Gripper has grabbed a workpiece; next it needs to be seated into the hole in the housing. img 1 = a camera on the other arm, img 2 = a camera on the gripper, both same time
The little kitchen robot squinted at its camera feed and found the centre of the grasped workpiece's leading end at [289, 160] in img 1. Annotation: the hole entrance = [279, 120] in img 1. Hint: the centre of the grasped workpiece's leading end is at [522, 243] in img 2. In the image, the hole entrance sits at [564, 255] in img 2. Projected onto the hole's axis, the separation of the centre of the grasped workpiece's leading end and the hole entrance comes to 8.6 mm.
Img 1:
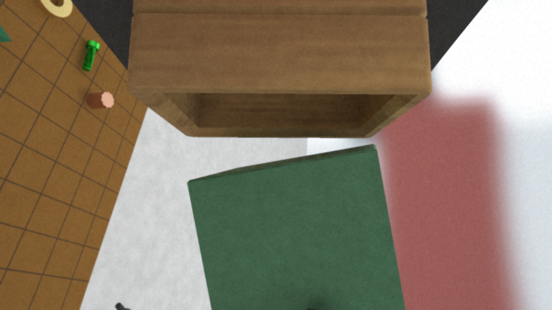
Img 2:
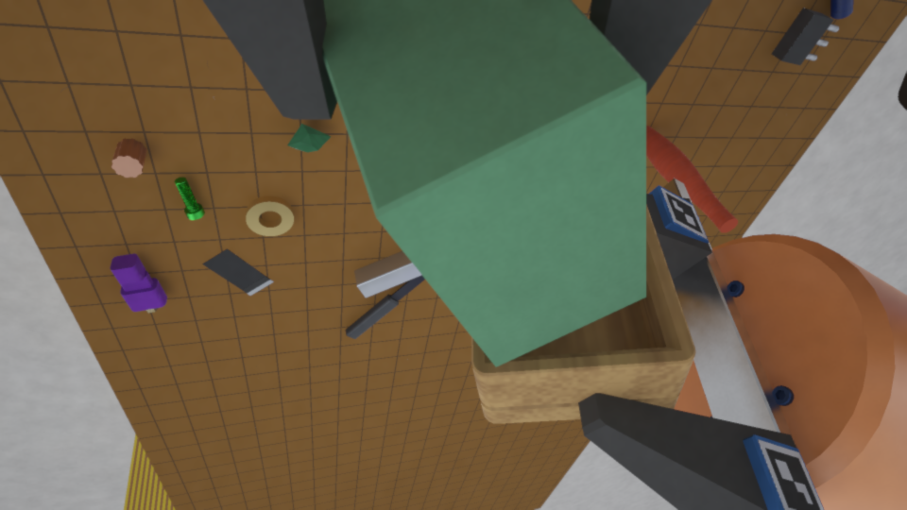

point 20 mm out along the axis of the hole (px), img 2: [565, 188]
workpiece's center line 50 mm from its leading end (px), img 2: [446, 50]
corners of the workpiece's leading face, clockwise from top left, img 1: [189, 180], [238, 167], [373, 143], [374, 148]
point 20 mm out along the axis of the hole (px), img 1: [278, 203]

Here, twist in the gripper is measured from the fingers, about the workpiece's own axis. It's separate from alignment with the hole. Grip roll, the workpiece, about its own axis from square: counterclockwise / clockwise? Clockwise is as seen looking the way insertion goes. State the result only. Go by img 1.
counterclockwise

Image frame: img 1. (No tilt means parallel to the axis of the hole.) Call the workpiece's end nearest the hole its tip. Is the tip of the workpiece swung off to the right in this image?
No.
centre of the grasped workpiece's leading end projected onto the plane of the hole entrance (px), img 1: [289, 128]
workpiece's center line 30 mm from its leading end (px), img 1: [310, 269]

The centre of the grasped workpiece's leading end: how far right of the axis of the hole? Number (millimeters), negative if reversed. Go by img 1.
+2.8

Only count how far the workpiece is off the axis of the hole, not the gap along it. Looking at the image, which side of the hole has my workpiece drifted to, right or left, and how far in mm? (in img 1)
Right, 2.8 mm

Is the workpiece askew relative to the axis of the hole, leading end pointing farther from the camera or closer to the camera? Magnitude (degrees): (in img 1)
closer, 10°

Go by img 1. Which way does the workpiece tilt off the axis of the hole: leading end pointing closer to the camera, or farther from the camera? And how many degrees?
closer, 10°

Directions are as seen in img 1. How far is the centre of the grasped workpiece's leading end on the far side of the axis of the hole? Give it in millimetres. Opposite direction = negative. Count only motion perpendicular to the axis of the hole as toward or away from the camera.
+9.1

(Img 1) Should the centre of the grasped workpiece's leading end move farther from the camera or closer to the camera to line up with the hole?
closer
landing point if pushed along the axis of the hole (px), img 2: [524, 269]

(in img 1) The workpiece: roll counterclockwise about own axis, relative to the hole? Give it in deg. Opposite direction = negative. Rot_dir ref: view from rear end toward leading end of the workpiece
+18
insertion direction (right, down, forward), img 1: [0.01, -0.99, 0.15]
